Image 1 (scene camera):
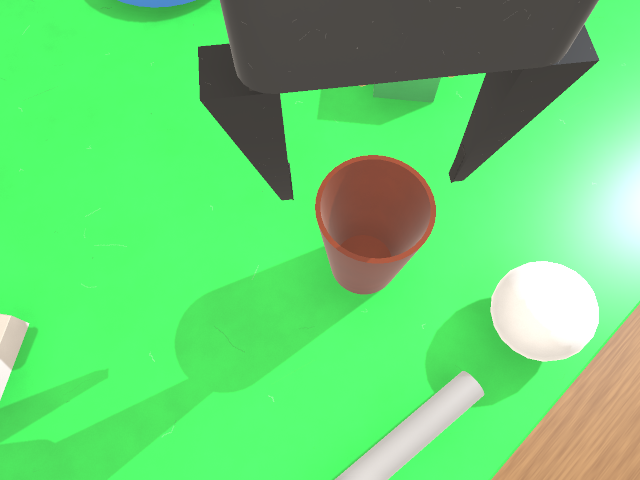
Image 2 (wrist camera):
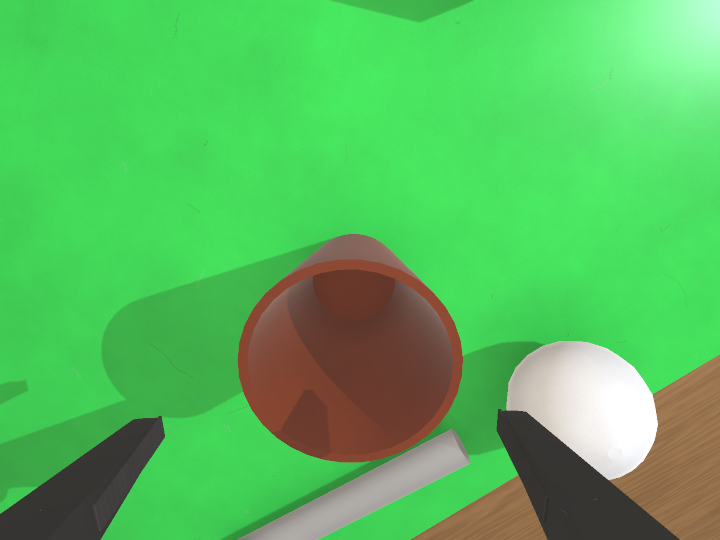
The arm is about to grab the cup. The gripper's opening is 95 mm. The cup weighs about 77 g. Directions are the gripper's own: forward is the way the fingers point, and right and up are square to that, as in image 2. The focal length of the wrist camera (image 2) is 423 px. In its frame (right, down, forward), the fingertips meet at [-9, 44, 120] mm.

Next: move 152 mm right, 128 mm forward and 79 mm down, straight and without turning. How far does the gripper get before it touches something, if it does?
About 81 mm

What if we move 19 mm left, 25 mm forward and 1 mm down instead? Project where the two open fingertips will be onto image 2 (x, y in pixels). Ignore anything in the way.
[142, 383] and [418, 377]

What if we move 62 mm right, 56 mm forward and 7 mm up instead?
[374, 321] and [607, 317]

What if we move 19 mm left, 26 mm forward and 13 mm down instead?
[148, 414] and [417, 409]
